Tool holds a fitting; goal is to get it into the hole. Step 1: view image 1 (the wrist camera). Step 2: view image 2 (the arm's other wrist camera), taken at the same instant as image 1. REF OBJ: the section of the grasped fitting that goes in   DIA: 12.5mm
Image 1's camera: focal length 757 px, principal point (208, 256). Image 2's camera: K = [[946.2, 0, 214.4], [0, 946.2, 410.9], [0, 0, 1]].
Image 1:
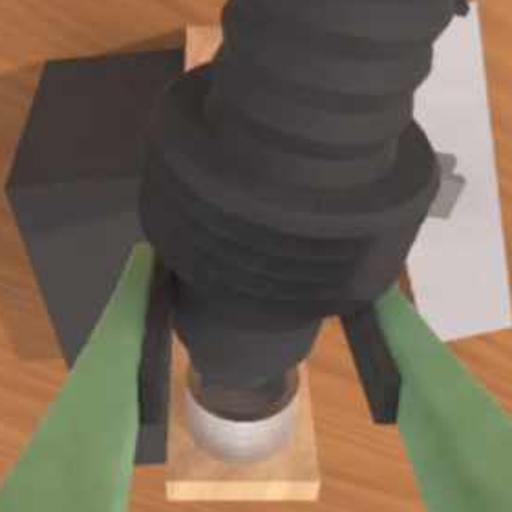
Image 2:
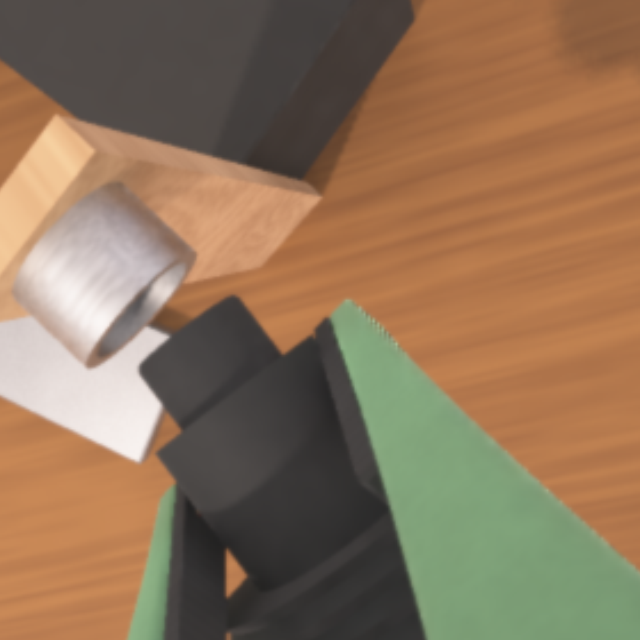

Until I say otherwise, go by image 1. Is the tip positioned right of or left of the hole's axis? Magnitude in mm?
2 mm left
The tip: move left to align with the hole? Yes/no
no
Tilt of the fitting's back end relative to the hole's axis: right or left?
right
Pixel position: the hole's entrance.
(242, 375)
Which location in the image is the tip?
(231, 354)
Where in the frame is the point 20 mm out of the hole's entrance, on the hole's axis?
(247, 271)
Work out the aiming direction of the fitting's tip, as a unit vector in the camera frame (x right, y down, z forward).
[-0.17, 0.72, 0.67]
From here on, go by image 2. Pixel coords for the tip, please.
(186, 331)
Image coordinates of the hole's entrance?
(142, 311)
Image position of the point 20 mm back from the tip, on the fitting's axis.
(308, 493)
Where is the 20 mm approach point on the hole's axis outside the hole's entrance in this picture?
(288, 449)
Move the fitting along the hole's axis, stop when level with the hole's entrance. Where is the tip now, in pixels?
(151, 299)
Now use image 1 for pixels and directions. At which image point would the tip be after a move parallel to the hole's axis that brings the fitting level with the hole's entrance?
(231, 376)
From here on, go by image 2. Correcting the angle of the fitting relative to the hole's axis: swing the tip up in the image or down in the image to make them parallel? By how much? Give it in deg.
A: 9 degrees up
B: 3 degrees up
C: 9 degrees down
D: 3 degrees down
C
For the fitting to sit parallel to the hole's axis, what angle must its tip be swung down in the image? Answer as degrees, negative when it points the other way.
+9
